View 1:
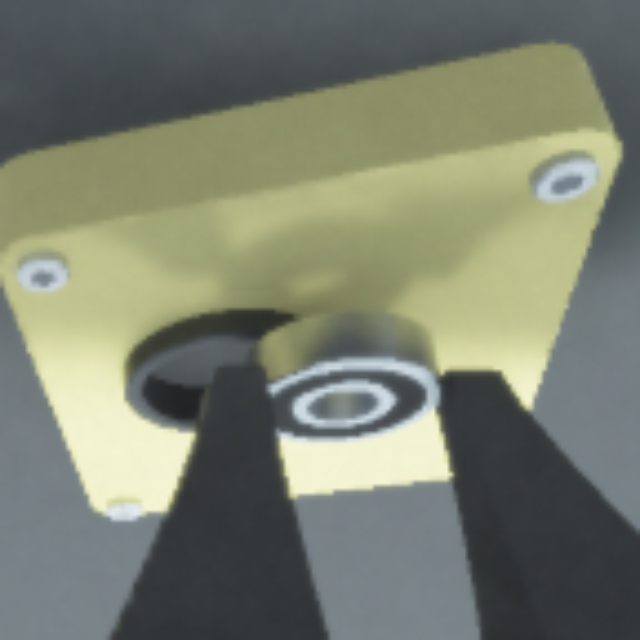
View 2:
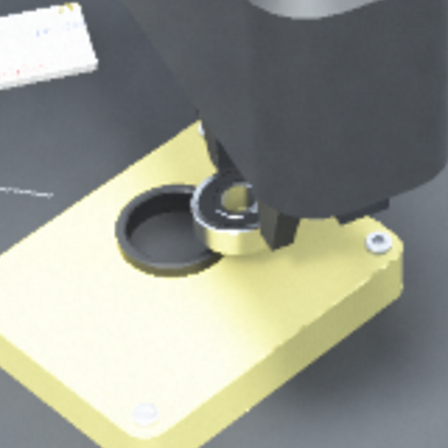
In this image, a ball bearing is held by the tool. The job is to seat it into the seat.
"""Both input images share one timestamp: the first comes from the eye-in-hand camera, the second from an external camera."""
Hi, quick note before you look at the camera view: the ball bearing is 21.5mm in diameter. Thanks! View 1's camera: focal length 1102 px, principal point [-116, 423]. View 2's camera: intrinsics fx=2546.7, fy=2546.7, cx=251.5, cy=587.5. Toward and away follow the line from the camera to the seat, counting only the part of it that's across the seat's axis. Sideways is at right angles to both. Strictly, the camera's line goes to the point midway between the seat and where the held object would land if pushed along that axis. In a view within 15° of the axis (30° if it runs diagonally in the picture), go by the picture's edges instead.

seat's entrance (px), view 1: [226, 387]
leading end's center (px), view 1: [336, 357]
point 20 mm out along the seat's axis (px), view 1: [248, 524]
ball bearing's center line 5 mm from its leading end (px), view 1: [341, 393]
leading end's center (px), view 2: [242, 220]
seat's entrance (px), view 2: [173, 223]
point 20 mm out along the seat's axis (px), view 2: [166, 157]
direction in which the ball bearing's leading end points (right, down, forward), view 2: [0.11, 0.63, 0.77]
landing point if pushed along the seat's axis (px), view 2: [243, 231]
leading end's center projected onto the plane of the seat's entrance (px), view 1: [331, 336]
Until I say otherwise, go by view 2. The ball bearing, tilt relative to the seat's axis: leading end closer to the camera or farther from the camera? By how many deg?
closer, 1.8 degrees
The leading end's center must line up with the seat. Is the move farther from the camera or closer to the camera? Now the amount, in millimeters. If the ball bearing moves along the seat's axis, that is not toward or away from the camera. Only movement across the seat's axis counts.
farther, 4 mm
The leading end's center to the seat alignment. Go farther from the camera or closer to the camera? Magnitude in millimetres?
farther, 4 mm
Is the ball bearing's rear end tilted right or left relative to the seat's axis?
left
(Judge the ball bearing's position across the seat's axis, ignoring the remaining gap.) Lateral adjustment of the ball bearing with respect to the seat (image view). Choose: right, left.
Left
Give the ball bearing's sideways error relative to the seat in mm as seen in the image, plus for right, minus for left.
+15 mm
